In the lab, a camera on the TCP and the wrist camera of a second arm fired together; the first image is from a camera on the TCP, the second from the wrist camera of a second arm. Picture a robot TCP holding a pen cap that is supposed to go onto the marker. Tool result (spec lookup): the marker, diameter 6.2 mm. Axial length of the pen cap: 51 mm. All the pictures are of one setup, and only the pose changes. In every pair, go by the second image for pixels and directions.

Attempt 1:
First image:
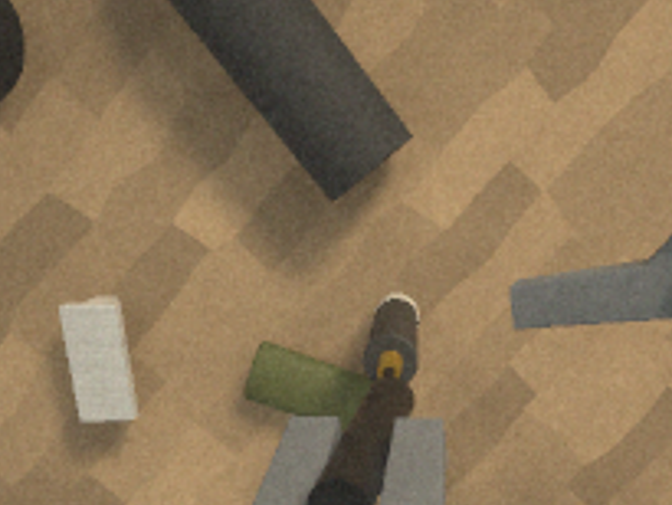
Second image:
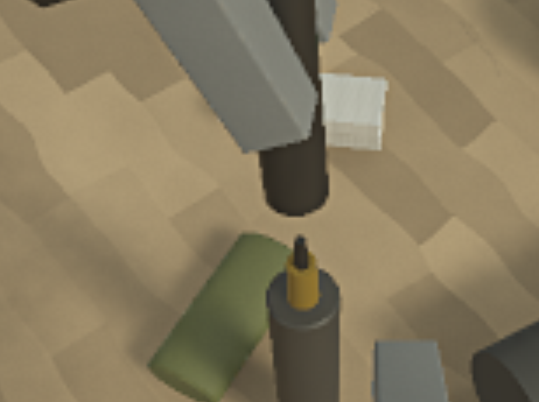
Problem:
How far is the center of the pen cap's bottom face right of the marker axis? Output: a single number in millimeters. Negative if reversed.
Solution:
0
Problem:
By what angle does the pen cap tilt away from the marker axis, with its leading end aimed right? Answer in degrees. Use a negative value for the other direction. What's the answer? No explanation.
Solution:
2.4
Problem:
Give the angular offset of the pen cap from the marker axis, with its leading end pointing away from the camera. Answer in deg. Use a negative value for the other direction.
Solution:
-8.3
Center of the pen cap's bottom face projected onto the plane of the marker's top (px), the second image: x=299, y=246
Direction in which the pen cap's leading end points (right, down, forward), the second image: [0.06, 0.56, 0.83]

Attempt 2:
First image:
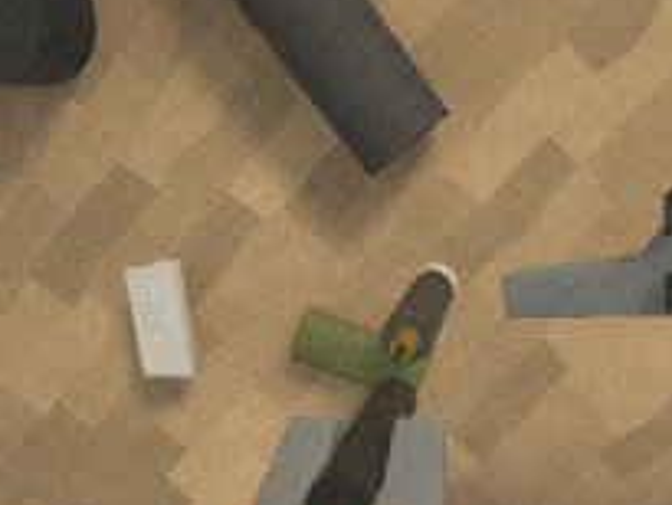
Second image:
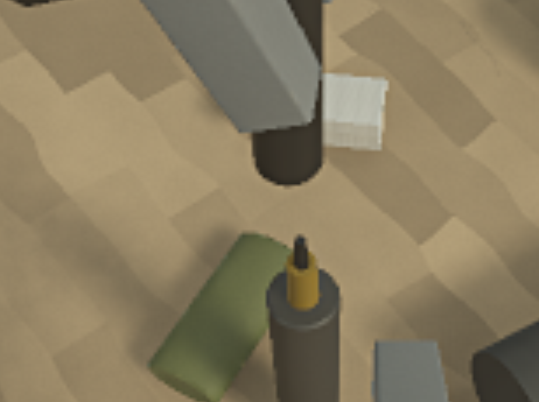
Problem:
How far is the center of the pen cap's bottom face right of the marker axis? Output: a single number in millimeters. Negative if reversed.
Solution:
-1
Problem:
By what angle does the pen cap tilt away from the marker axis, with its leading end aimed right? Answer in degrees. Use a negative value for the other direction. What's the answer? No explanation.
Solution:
-0.3
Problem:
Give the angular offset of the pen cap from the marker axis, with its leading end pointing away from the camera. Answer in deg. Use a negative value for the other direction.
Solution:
-1.0
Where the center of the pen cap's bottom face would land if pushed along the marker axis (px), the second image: x=294, y=257
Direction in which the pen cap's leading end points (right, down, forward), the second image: [0.01, 0.45, 0.89]

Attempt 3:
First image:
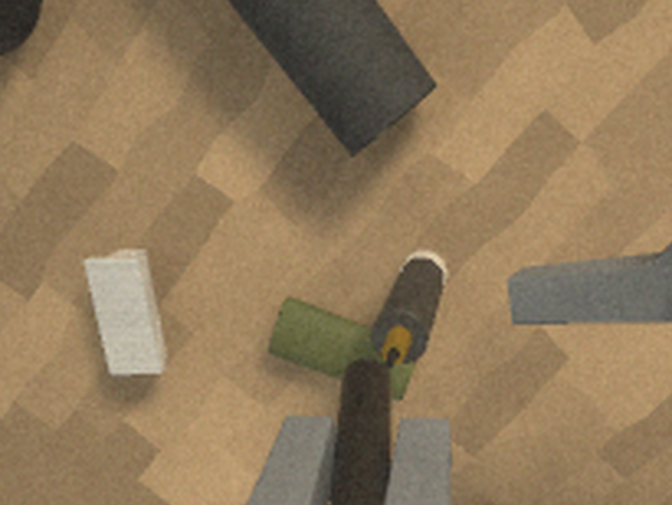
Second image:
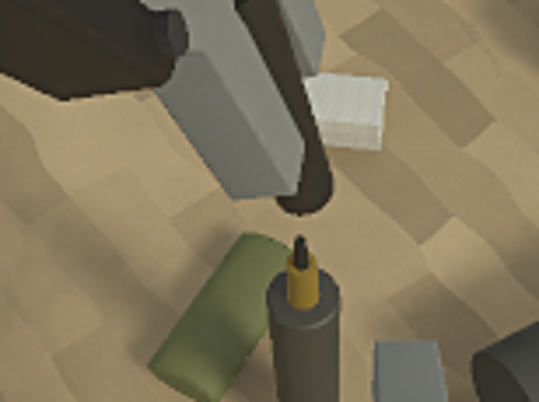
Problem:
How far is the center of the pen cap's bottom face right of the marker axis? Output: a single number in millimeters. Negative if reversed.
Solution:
1
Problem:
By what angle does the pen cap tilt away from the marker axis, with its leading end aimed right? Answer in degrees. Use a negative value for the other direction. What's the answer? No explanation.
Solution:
9.7
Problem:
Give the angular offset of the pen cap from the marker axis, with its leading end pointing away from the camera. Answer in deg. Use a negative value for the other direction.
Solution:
5.1
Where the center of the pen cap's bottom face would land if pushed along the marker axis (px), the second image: x=305, y=223
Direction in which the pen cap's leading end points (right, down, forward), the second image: [0.18, 0.34, 0.92]
